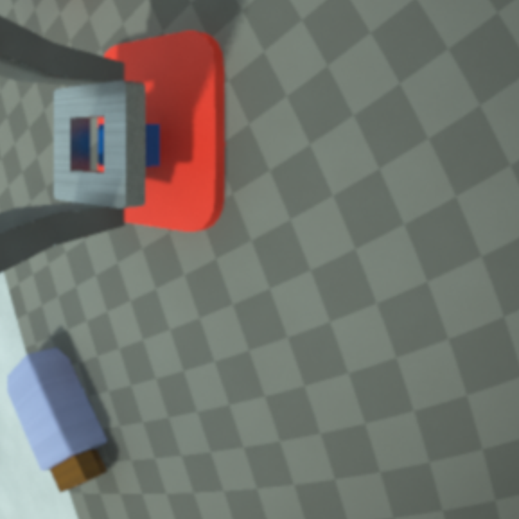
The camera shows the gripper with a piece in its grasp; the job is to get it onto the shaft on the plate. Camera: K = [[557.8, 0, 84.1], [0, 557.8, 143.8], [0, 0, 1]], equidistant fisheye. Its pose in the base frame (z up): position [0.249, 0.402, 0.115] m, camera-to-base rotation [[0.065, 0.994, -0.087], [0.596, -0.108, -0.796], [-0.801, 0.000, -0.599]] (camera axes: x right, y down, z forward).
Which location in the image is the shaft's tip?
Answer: (107, 145)
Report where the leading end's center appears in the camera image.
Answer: (107, 144)
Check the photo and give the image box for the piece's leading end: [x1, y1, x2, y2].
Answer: [73, 81, 146, 207]
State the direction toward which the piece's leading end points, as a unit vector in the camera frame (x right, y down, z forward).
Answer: [0.80, 0.00, 0.60]
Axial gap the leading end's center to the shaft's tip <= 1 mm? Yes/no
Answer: yes
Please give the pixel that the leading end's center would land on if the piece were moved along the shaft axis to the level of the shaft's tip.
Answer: (107, 144)
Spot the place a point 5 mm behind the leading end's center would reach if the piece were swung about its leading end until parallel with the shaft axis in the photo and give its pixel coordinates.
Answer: (92, 144)
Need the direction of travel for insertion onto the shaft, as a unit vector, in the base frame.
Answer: [0.00, 0.00, -1.00]
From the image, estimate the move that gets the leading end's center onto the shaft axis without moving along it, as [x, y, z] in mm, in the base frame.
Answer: [0.2, 0.0, 0.0]
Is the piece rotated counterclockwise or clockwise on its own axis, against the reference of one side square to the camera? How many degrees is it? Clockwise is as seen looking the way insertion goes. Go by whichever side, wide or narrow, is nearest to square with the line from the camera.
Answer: 0 deg
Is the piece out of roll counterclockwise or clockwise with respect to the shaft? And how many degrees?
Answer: 0 deg
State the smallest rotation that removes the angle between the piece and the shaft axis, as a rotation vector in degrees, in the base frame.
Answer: [0, 0, 0]
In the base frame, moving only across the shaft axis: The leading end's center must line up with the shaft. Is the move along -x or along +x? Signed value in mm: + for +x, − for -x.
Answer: +0.2
